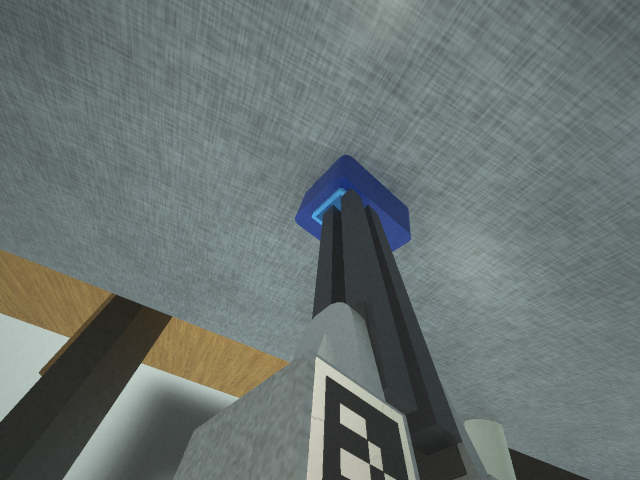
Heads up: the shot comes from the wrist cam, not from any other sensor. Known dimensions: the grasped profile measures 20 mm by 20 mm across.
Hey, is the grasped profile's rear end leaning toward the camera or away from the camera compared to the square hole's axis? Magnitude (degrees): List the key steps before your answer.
If it were straight, the grasped profile would be seen about 37° from end-on
It's seen about 22° from end-on
Its rear end leans 37 - 22 = 15° toward the camera, so its tip points away from the camera
Answer: Toward, 15°

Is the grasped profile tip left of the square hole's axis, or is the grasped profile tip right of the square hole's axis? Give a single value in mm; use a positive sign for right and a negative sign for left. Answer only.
+4.1

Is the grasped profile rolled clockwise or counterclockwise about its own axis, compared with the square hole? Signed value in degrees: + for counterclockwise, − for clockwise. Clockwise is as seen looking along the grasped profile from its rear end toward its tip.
-3

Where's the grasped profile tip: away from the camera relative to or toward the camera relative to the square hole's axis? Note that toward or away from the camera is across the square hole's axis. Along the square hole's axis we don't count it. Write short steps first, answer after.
Tip at (350, 213), square hole at (341, 217)
Gap along the axis ≈ 8.4 mm
Pushed straight in, it lands at (352, 204)
Its miss has a component of 14.5 px toward the camera
Scale that way ≈ 1.46 px/mm
Offset = 14.5 / 1.46 = 9.9 mm
Answer: Toward

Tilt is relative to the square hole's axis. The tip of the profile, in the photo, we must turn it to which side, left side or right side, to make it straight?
right
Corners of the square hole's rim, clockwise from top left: (315, 216), (340, 194), (369, 218), (343, 237)
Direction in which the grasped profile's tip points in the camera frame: [0.05, -0.46, 0.88]
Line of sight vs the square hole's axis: 38°
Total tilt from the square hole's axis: 17°
